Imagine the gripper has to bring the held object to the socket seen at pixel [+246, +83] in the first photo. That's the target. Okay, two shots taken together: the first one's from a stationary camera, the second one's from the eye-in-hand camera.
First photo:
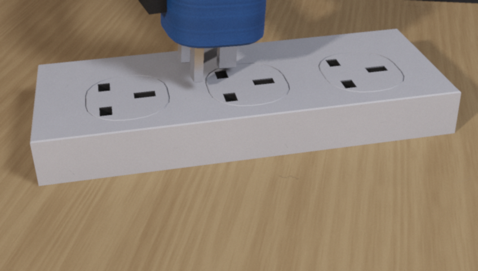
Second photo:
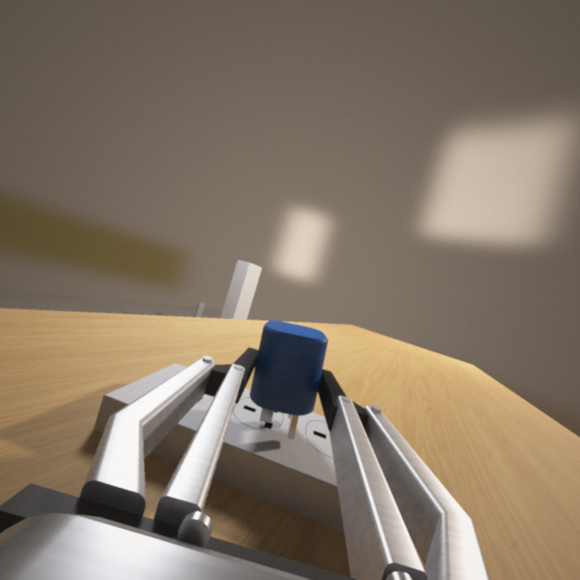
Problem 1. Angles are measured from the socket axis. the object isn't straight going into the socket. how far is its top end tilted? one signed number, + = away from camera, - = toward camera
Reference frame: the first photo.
+3°

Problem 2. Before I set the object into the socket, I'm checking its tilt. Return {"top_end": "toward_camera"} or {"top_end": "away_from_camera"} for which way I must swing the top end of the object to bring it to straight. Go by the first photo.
{"top_end": "toward_camera"}

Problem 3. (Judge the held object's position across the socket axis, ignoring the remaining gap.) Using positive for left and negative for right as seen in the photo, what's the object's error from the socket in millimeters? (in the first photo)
+16.1 mm

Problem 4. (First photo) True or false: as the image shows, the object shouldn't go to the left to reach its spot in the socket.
True

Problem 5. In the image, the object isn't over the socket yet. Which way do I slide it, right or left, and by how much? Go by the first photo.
Right, 16.1 mm

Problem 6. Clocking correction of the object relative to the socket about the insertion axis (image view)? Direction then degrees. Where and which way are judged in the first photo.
CW 7 deg

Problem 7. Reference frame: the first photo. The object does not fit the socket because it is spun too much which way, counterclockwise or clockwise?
counterclockwise

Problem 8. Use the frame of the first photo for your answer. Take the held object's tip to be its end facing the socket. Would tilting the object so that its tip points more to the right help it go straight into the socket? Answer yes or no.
yes

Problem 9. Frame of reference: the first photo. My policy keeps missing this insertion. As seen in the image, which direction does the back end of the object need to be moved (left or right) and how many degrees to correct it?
Left, 4 degrees

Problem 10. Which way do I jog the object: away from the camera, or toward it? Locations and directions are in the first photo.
toward

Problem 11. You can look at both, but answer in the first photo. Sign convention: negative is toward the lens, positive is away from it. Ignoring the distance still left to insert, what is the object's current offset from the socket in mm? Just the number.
9.1

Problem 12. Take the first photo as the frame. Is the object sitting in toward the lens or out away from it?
out
